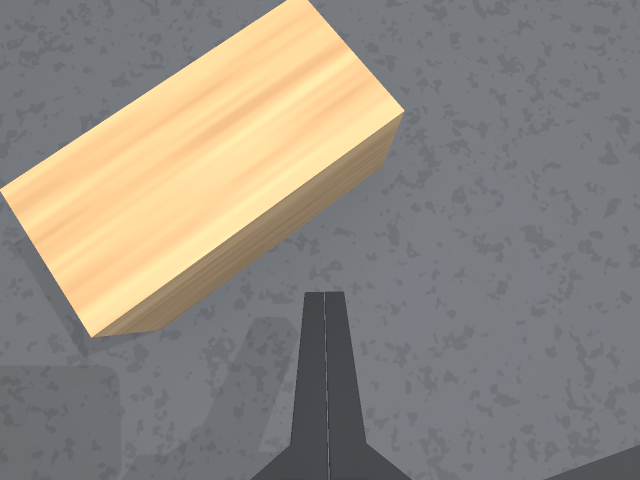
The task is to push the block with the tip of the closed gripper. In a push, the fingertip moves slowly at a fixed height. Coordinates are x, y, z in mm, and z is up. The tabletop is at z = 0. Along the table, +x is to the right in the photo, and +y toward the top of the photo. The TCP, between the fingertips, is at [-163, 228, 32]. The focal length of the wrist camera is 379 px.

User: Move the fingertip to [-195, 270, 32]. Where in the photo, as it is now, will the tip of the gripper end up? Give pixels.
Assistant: [226, 174]

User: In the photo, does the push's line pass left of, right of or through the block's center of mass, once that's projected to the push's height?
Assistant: Through it

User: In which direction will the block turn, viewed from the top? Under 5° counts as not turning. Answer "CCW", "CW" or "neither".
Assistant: neither

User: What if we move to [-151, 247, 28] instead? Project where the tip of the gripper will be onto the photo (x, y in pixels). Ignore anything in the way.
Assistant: [363, 246]

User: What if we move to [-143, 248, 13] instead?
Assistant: [379, 249]

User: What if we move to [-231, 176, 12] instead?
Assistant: [121, 464]

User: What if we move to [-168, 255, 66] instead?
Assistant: [301, 182]
